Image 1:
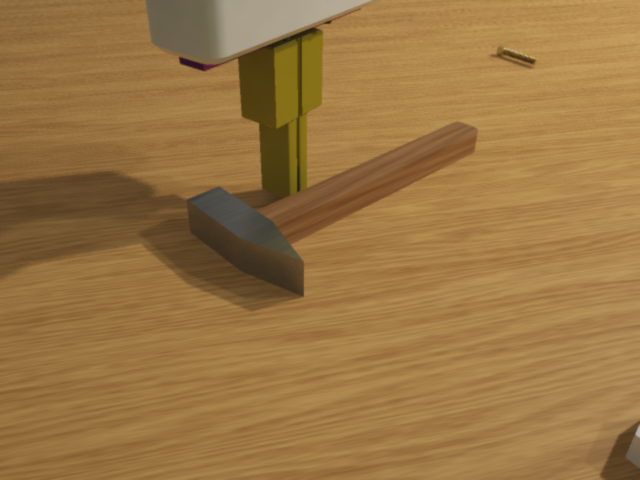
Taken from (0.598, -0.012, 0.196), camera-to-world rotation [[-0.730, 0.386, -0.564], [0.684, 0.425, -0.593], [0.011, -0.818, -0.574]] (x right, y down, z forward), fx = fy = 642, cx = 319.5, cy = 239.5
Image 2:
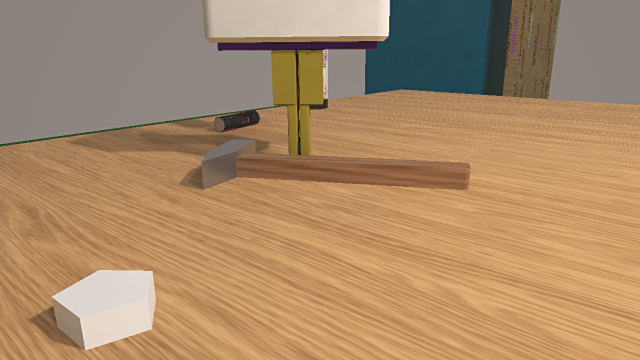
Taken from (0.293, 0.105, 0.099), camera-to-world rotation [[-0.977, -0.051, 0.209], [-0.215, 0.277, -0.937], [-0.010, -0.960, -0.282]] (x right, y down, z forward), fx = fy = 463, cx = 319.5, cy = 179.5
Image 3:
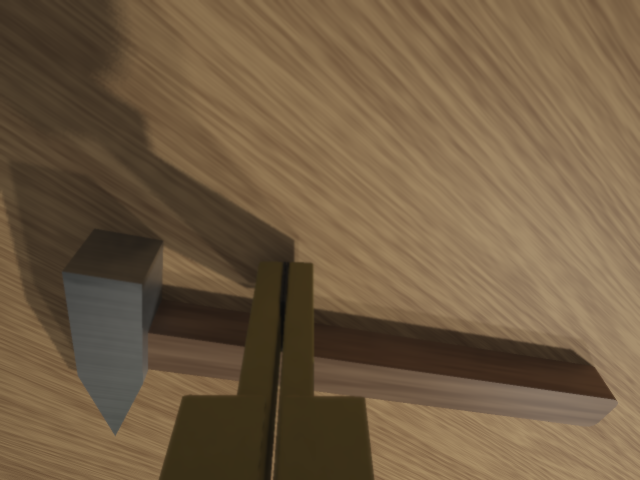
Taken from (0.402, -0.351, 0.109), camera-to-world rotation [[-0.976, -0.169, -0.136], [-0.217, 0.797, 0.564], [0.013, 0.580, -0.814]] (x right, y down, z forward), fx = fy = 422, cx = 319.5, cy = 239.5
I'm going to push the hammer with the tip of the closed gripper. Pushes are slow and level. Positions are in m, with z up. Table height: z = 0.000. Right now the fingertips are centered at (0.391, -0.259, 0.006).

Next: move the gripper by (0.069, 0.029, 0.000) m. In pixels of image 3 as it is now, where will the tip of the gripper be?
(71, 317)

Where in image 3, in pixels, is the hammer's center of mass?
(158, 335)

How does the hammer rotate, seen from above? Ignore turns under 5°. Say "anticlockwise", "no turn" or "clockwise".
anticlockwise
